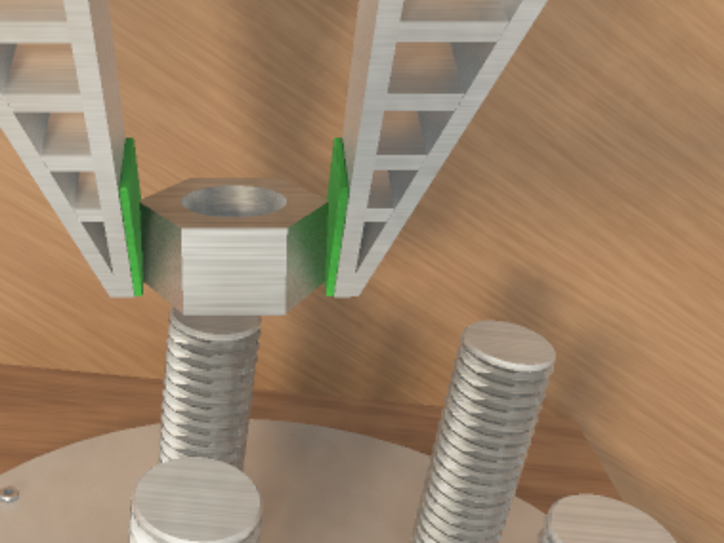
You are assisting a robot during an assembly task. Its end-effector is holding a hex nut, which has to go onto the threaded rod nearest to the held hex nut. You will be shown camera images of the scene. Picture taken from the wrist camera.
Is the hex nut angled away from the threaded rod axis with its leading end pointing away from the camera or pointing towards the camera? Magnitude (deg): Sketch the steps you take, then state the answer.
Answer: If it were straight, the hex nut would be seen about 64° from end-on
It's seen about 67° from end-on
Its tail end leans 67 - 64 = 3° away from the camera, so its leading end points towards the camera
Final answer: 3° towards

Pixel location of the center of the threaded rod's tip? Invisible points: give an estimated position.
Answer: x=215, y=312

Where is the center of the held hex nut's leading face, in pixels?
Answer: x=234, y=281

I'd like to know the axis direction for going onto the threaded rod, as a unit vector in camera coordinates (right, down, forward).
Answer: [-0.10, 0.90, 0.43]

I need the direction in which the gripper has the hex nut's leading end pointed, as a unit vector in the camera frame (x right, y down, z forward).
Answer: [0.00, 0.93, 0.38]

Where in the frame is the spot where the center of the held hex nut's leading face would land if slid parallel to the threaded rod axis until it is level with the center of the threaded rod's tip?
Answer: x=230, y=320

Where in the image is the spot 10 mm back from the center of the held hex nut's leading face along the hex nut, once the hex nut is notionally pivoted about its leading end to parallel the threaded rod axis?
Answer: x=240, y=224

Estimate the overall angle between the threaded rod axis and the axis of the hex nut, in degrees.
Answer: 7
